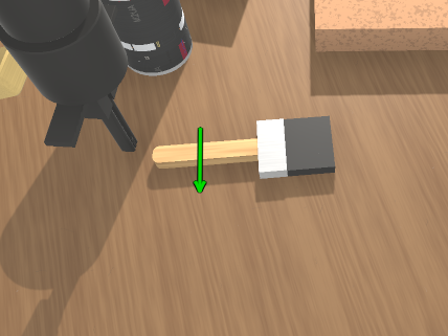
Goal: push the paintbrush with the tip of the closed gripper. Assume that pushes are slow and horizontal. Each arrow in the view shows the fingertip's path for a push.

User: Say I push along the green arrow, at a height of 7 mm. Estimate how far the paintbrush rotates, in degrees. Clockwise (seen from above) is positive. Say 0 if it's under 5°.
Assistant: -32
